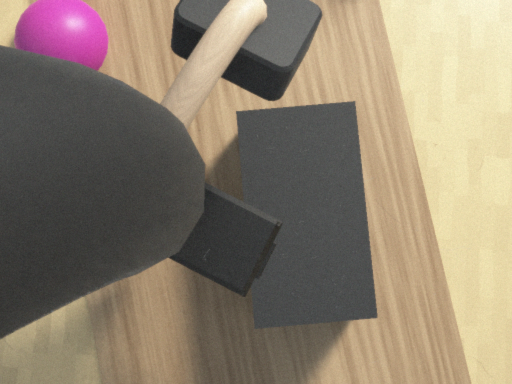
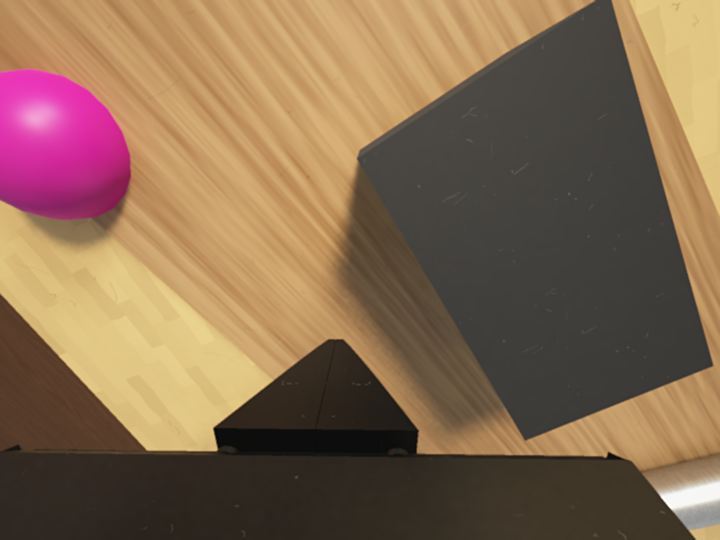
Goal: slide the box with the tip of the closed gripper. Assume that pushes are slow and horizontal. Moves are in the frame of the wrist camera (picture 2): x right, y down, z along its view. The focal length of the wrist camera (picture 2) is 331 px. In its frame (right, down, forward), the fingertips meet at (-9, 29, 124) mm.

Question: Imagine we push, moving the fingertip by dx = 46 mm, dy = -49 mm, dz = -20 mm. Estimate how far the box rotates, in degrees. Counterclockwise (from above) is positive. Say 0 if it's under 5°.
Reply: -23

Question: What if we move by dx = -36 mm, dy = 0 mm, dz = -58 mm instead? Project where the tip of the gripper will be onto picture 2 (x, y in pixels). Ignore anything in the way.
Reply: (130, 419)

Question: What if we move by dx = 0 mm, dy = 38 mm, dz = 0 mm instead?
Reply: (336, 449)

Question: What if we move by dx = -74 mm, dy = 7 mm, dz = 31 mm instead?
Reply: (183, 347)

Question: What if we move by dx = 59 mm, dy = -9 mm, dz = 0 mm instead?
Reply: (492, 324)

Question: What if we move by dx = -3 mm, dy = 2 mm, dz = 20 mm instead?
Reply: (331, 342)

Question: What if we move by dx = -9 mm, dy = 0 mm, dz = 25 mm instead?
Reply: (319, 335)
